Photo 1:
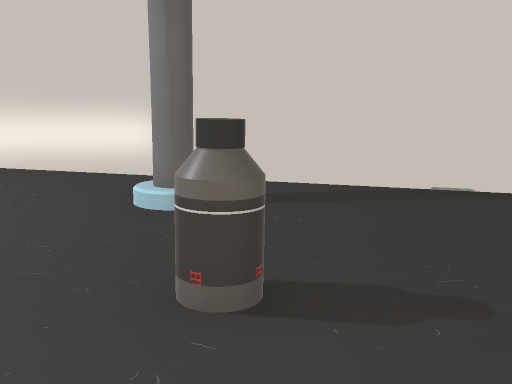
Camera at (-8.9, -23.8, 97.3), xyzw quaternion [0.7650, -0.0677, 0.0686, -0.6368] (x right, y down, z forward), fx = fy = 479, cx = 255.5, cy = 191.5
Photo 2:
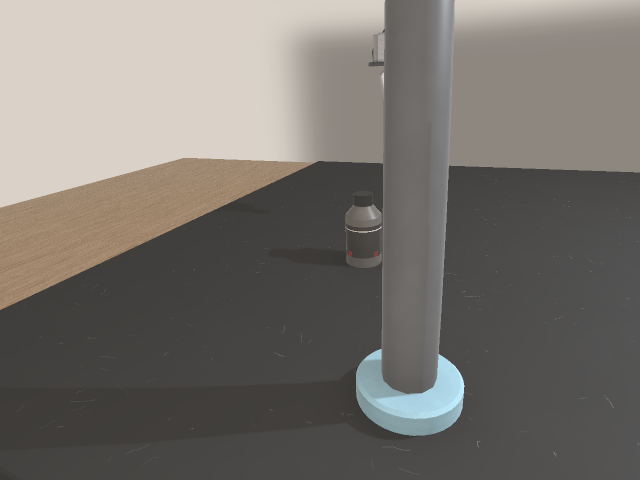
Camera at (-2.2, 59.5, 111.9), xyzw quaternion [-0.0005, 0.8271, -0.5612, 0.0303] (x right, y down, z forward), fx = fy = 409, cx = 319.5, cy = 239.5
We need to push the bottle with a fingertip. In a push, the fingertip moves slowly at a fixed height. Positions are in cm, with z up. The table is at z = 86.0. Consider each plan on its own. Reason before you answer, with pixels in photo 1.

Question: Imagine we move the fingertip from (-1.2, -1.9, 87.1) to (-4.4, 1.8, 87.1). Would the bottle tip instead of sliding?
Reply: Center of mass: (220, 222)
Path: (317, 307) to (244, 284)
The push is 1.1 cm up, and the edge of the base is 2.6 cm past the center of mass.
Tipping takes table friction over about 2.4, and most tables have less.
Answer: No

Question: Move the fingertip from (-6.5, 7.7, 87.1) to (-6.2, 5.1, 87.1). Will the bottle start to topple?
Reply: Center of mass: (220, 222)
Path: (198, 254) to (206, 267)
The push is 1.1 cm up, and the edge of the base is 2.6 cm past the center of mass.
Tipping takes table friction over about 2.4, and most tables have less.
Answer: No.

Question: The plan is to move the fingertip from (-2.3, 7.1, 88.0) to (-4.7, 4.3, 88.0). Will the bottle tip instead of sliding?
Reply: Center of mass: (220, 222)
Path: (261, 241) to (232, 255)
The push is 2.0 cm up, and the edge of the base is 2.6 cm past the center of mass.
Tipping takes table friction over about 1.3, and most tables have less.
Answer: No
